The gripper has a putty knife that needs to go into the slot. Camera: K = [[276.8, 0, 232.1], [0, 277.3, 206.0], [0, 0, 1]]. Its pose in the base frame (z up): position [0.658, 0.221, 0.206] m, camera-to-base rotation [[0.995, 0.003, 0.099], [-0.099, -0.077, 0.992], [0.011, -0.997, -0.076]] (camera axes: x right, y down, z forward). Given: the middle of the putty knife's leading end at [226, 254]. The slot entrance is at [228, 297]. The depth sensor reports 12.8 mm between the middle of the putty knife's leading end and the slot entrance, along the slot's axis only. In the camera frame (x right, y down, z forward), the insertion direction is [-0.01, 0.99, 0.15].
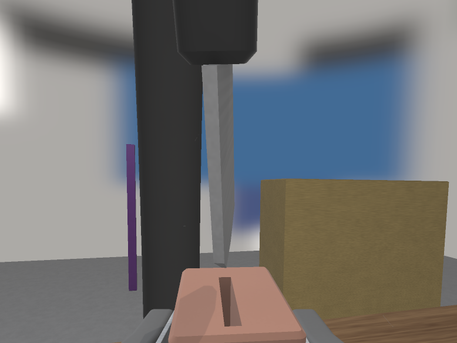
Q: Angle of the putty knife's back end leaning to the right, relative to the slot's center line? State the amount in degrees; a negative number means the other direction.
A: -2

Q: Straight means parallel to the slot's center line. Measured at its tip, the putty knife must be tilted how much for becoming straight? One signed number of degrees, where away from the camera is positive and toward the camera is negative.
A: -20°

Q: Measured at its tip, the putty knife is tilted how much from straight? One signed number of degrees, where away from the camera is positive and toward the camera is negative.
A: +20°

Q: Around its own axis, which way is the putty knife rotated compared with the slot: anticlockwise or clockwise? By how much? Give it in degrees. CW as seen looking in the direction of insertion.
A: Clockwise, 11°

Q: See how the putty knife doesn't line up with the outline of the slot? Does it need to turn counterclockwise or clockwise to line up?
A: counterclockwise

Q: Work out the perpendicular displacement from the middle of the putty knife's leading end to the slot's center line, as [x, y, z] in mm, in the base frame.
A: [0.6, 0.3, 0.0]

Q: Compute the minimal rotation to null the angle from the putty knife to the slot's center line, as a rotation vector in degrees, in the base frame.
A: [-20, 4, 0]

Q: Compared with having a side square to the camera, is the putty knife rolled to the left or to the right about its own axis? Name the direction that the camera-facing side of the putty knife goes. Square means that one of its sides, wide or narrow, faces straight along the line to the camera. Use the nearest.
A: Left

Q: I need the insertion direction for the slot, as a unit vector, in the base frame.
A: [0.00, 0.07, -1.00]

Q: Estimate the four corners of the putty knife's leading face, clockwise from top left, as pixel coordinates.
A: [226, 242], [230, 242], [226, 267], [221, 267]

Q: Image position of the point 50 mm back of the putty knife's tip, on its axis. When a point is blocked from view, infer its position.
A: [219, 43]

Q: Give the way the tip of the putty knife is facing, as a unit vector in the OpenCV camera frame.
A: [0.02, 0.88, 0.48]

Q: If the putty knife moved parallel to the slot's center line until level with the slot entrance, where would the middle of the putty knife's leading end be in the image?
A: [226, 297]

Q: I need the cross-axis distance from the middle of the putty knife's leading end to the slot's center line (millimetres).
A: 1 mm
